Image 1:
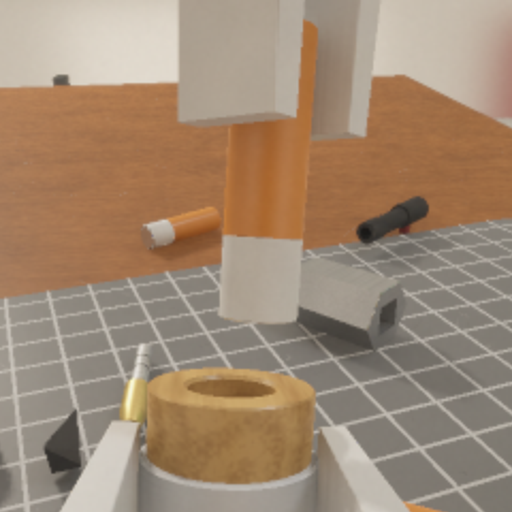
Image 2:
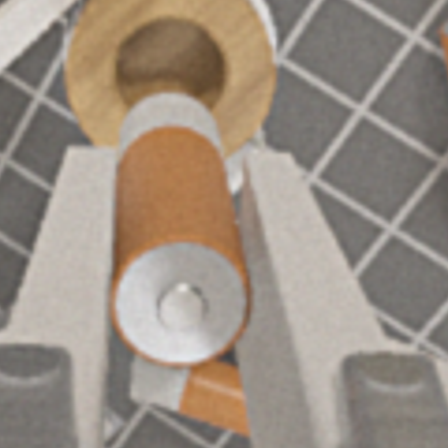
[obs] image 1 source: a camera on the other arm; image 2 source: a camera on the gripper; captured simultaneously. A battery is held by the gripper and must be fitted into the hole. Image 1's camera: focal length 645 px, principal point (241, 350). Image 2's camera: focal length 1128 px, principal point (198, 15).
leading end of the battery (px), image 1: (257, 319)
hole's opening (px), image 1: (231, 385)
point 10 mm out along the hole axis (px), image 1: (233, 334)
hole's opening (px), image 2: (170, 75)
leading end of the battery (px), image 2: (168, 140)
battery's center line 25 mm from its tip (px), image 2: (174, 207)
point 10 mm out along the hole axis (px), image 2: (171, 93)
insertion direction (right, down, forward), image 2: [-0.03, -0.21, 0.98]
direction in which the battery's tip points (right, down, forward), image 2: [-0.05, -0.22, 0.98]
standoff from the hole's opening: 13.7 mm
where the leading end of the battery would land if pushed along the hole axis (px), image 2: (168, 112)
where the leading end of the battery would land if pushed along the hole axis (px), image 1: (254, 391)
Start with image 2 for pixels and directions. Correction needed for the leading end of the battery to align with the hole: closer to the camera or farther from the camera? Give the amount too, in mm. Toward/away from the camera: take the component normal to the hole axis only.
5.9 mm closer
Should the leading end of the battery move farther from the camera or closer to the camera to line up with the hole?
closer
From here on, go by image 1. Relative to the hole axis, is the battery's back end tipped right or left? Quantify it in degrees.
1 deg right
